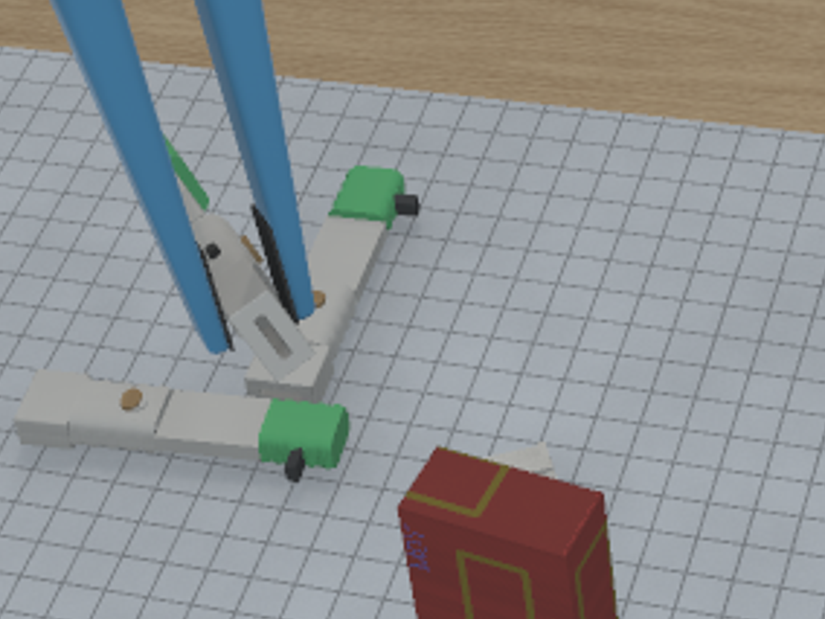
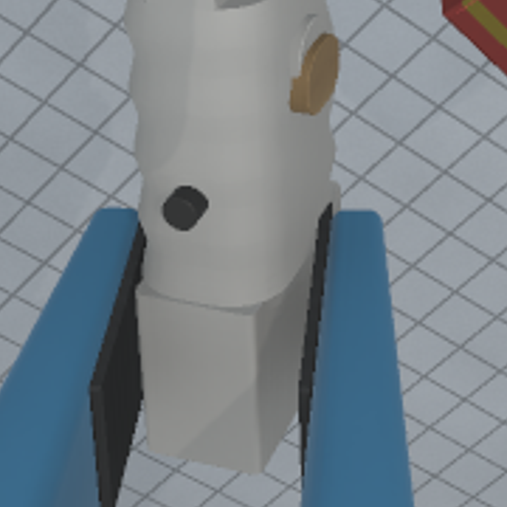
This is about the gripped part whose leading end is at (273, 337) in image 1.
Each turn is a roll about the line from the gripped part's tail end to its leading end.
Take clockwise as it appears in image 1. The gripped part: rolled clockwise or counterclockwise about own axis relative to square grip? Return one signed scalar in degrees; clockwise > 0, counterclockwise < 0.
-17
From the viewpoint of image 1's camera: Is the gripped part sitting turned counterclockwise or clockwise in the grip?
Counterclockwise
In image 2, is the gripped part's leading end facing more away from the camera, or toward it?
Away
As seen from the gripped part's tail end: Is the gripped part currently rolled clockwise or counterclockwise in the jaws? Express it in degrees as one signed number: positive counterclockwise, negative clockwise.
-17
